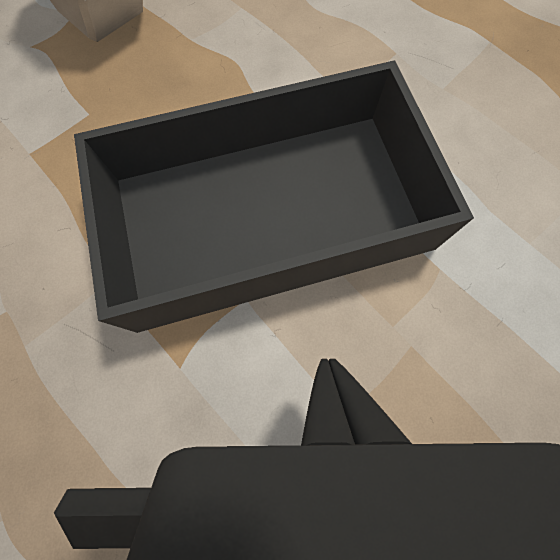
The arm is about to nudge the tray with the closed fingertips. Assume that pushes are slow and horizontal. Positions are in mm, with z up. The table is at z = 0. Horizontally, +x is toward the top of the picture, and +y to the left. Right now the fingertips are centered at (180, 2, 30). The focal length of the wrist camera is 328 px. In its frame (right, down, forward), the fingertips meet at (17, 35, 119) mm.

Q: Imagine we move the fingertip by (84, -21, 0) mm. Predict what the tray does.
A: It slides, and turns counterclockwise by about 25° (seen from above).

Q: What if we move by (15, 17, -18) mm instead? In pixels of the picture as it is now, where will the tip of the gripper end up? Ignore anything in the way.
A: (280, 340)

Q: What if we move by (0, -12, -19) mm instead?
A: (350, 376)

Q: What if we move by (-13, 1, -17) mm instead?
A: (319, 411)

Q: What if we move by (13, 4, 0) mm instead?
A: (315, 340)

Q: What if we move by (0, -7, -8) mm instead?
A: (343, 376)

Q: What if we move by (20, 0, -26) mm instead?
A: (317, 330)
